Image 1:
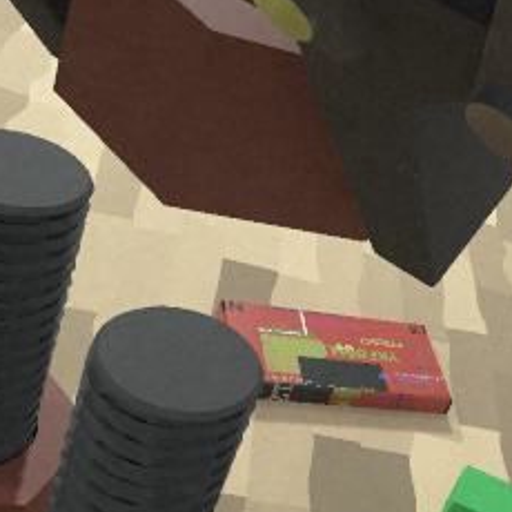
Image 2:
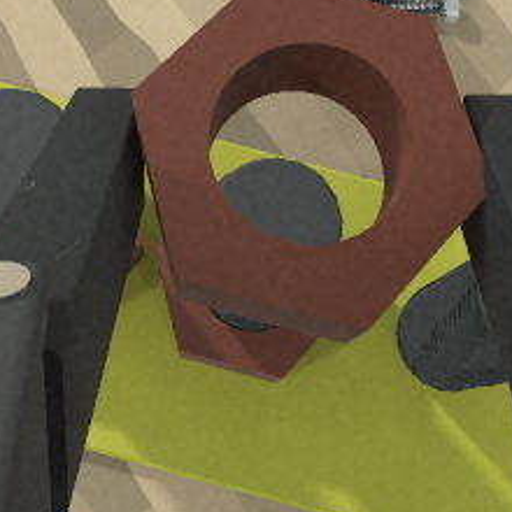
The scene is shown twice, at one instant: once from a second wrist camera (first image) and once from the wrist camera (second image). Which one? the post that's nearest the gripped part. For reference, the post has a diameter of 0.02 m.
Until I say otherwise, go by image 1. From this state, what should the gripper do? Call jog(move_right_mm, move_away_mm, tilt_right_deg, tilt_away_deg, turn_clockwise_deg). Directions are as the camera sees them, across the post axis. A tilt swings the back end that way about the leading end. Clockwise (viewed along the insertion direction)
jog(0.1, 0.0, 0, 0, 0)
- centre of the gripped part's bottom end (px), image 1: (251, 136)
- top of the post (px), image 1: (181, 356)
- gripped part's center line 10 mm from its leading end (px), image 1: (279, 50)
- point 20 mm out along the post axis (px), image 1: (226, 217)
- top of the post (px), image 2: (274, 224)
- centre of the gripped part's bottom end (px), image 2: (295, 177)
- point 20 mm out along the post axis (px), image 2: (287, 195)
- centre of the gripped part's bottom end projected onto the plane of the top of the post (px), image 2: (274, 225)
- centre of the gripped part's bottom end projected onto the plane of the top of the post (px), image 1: (180, 356)
